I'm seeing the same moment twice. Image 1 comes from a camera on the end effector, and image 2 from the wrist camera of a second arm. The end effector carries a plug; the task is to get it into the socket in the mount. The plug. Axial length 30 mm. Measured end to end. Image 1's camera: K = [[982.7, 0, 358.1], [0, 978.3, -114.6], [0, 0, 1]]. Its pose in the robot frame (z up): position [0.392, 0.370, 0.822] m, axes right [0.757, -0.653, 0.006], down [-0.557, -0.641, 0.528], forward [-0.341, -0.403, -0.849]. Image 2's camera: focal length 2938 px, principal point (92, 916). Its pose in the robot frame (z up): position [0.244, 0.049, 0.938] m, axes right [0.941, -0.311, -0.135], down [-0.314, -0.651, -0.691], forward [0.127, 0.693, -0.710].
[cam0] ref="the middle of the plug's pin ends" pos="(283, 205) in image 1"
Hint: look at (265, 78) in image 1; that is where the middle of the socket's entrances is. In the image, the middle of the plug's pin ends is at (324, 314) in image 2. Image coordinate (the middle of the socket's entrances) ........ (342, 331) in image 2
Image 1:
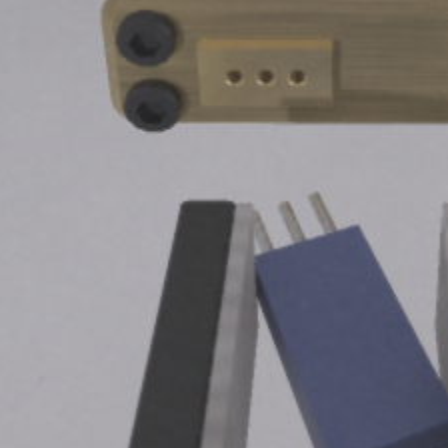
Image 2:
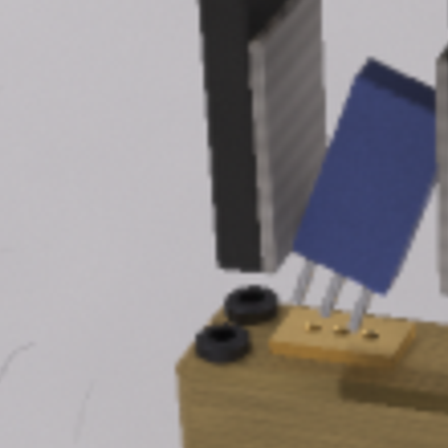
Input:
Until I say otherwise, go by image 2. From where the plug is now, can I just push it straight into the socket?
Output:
Not yet. Tilt the plug's tail end 19° to the left and 10° away from the viewer, pivoting on its tip. Move the plug 1.8 mm to the right and 10.9 mm away from the viewer. Then slide it straight in.
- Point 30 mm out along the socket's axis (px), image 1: (238, 294)
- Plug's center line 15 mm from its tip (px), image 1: (332, 314)
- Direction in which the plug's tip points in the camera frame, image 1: [-0.38, -0.44, 0.82]
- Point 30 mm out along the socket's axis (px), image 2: (331, 86)
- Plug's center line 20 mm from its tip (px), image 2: (381, 169)
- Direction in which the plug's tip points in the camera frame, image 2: [-0.24, 0.61, 0.75]
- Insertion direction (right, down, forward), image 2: [0.09, 0.76, 0.64]
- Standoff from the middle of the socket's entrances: 8.3 mm
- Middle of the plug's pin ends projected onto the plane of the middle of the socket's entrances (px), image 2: (327, 380)
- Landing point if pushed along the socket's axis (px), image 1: (288, 153)
